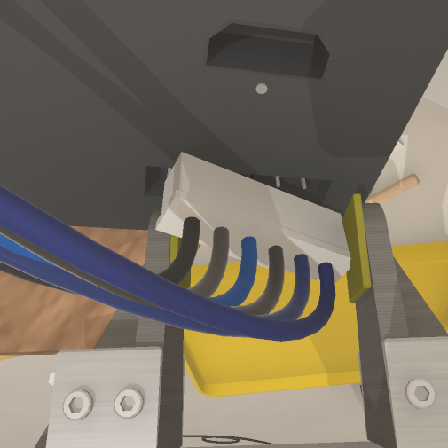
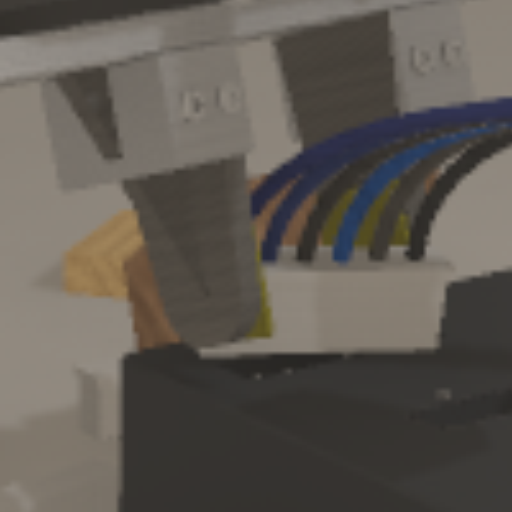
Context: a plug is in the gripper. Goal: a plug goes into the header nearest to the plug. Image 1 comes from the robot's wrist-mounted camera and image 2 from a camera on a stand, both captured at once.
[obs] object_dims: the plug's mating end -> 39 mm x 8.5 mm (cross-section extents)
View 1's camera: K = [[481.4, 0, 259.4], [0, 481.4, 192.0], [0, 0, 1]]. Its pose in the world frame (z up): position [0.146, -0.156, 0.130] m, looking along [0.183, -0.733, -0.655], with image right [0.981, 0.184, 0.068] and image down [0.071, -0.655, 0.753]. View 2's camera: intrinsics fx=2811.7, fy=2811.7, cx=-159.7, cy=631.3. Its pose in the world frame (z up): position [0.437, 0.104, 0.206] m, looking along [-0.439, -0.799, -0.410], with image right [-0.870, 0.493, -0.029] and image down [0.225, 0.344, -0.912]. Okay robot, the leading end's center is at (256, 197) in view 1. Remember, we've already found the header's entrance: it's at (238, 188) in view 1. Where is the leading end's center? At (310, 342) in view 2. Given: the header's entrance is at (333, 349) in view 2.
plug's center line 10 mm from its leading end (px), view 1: (260, 230)
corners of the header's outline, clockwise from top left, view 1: (144, 165), (332, 180), (320, 207), (144, 195)
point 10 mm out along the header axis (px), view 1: (240, 224)
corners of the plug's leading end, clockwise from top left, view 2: (185, 334), (417, 328), (435, 350), (199, 357)
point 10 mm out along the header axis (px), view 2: (335, 289)
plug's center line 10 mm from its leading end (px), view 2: (318, 284)
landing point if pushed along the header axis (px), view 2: (310, 352)
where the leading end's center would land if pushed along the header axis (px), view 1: (256, 191)
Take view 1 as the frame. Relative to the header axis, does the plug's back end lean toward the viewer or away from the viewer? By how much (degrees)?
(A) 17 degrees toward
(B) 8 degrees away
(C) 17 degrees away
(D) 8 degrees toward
D
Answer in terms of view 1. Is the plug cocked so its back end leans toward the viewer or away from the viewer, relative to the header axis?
toward
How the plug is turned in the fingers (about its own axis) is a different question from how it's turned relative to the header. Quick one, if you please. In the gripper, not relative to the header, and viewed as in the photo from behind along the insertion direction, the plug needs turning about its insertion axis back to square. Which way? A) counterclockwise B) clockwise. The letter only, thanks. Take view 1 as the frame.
A
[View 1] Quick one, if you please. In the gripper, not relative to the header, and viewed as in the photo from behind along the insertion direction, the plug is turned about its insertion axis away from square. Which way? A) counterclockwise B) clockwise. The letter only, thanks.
B
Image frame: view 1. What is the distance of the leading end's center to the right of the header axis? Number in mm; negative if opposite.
4
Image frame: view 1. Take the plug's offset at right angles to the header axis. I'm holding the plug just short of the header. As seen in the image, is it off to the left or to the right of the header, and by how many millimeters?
To the right, 4 mm
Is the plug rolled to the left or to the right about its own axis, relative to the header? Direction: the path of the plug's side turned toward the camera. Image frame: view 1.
right
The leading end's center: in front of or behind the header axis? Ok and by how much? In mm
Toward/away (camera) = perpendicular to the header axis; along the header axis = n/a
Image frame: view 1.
behind, 2 mm
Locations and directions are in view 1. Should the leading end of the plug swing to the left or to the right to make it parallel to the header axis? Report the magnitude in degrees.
right, 1 degree
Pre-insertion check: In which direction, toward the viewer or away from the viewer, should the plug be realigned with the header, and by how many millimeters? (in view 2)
Away from the viewer, 2 mm
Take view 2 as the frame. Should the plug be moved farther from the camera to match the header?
Yes
